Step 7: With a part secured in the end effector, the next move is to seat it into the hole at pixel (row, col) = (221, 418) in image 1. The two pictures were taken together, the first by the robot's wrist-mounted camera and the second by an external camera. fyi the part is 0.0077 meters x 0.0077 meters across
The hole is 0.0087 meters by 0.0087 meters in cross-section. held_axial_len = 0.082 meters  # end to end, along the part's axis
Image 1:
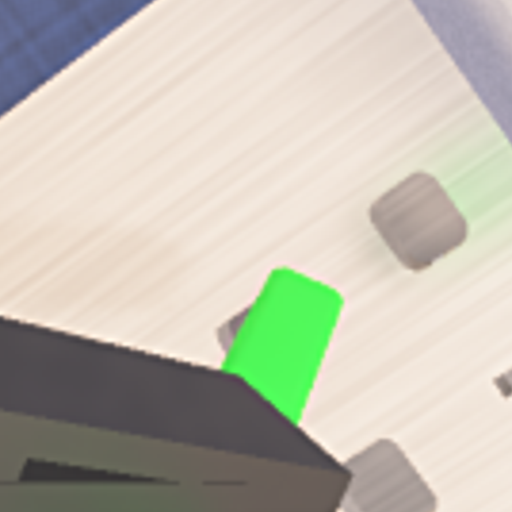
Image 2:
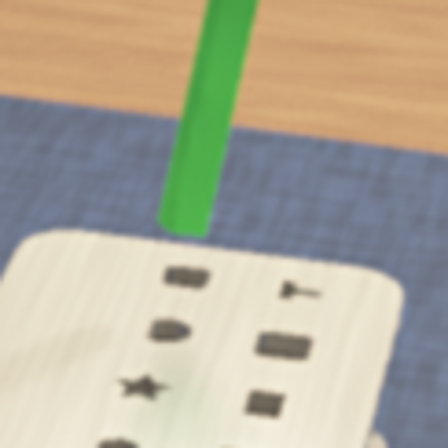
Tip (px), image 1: x=296, y=312
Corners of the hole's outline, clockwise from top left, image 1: x=361, y=208, x=425, y=163, x=476, y=234, x=411, y=278
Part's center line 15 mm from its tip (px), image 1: x=275, y=358
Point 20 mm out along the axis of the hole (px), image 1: x=357, y=271
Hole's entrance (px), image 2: x=186, y=276
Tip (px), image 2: x=181, y=227
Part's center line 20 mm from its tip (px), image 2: x=205, y=123
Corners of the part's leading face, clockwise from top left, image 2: x=155, y=218, x=194, y=222, x=208, y=236, x=169, y=233
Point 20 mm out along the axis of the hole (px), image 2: x=192, y=180
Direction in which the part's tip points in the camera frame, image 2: [-0.22, 0.91, 0.34]
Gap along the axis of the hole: 15 mm
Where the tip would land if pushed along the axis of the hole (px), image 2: x=177, y=300
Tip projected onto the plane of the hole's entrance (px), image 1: x=345, y=272
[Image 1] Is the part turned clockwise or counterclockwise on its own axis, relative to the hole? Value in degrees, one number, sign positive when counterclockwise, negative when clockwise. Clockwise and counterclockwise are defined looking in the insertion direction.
28
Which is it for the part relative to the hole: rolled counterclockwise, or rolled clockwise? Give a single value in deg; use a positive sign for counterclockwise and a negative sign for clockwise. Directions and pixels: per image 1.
28
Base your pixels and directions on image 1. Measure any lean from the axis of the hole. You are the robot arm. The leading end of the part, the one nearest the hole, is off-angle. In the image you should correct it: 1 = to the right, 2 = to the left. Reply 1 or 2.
1
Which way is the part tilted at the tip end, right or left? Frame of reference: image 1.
Left
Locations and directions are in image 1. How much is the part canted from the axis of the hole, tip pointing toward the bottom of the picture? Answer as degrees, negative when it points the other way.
0
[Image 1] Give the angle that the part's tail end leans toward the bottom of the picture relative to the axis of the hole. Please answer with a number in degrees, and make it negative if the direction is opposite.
0
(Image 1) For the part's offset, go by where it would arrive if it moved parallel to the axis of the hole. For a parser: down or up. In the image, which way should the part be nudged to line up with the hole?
up
